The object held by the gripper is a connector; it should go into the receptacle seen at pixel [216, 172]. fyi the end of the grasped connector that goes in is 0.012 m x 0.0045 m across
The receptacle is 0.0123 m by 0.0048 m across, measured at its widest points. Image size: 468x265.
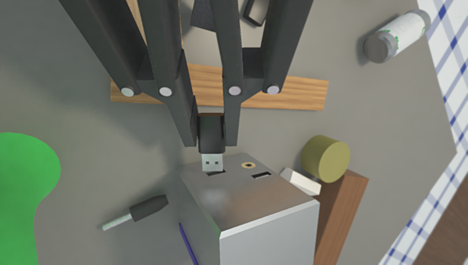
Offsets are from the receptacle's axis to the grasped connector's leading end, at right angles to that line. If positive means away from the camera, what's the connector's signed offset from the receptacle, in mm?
-8.4 mm
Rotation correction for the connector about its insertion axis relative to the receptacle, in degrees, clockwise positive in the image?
-27
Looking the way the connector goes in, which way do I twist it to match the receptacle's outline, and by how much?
Counterclockwise, 27°
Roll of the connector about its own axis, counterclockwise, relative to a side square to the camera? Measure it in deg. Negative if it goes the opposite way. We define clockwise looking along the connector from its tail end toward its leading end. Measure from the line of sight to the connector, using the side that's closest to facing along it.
-6
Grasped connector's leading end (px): (212, 169)
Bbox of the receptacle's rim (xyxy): [205, 169, 226, 176]
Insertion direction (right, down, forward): [0.01, 0.95, 0.30]
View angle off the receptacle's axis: 63°
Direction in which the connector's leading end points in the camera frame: [0.00, 0.94, 0.35]
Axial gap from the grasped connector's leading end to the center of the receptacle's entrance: 6.4 mm
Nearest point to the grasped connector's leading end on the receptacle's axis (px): (215, 163)
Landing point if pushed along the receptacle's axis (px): (213, 179)
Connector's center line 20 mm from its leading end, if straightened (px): (211, 137)
